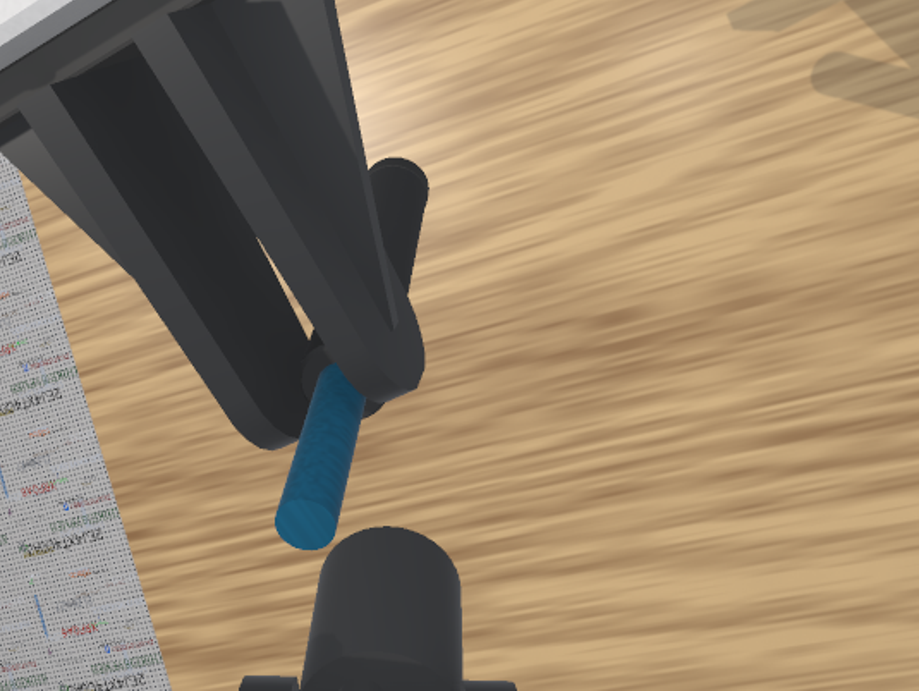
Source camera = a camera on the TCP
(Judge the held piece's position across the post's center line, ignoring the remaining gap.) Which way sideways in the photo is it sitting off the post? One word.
right

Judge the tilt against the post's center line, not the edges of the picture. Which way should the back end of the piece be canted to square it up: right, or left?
It should be canted left.

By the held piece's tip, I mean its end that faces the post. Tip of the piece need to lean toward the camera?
Yes
